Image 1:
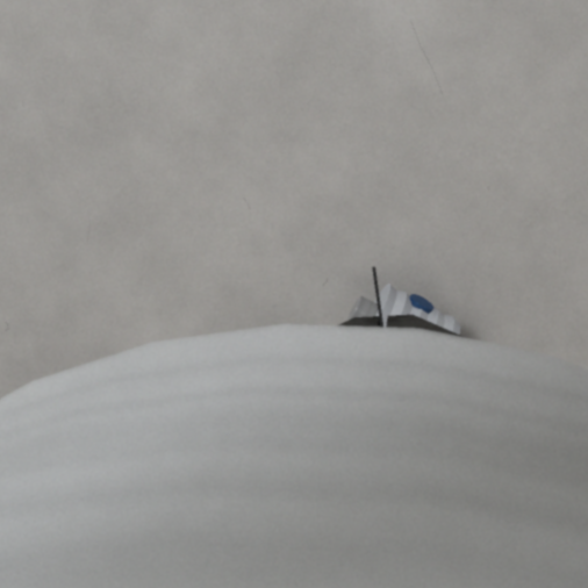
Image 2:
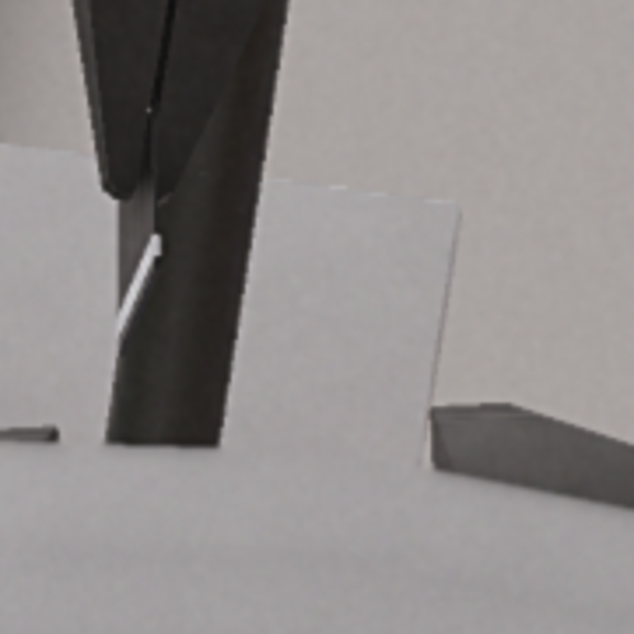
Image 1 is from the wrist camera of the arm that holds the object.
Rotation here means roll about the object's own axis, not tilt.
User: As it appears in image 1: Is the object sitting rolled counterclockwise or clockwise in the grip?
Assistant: counterclockwise

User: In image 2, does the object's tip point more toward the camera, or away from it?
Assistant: toward

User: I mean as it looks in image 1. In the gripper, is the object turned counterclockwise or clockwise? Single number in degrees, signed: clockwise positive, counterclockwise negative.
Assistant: -5
